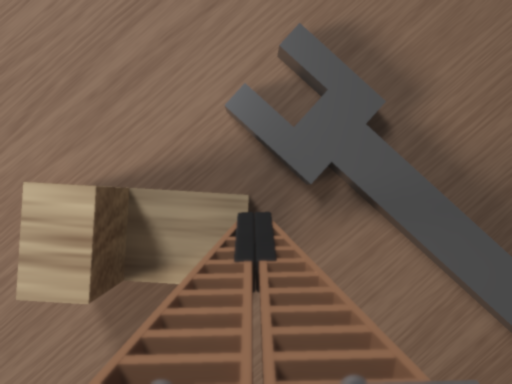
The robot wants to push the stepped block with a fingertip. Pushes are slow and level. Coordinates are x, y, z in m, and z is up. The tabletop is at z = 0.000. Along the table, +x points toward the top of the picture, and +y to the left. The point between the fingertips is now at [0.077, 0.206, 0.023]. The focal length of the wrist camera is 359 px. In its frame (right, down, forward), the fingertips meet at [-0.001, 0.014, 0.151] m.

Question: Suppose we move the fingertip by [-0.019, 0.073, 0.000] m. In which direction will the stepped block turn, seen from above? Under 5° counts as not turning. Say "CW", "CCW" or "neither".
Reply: CW

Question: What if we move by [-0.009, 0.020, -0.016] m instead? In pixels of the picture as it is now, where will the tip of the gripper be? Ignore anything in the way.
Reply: [211, 241]
